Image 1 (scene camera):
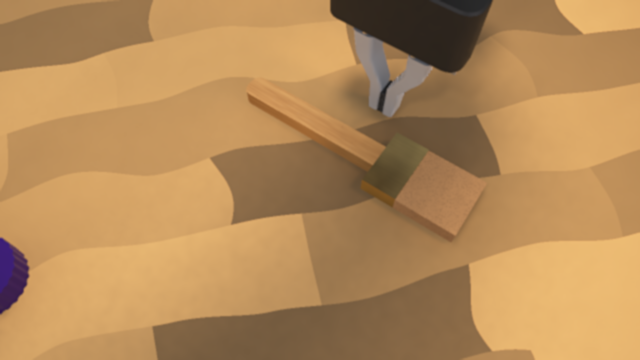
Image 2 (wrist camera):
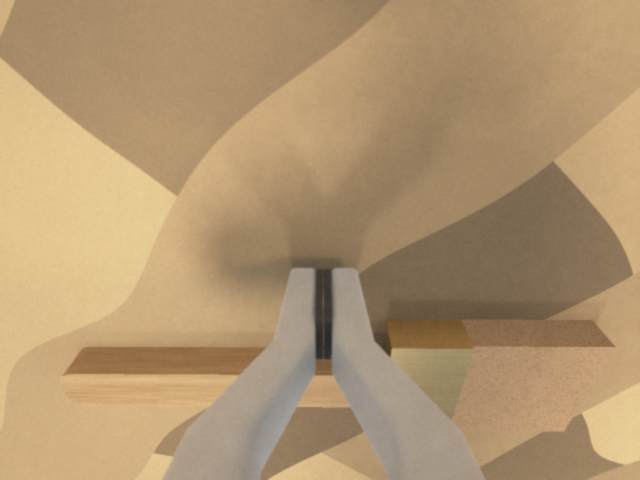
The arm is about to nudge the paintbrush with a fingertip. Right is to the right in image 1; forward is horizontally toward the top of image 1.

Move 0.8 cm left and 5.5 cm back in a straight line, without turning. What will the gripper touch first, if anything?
The paintbrush
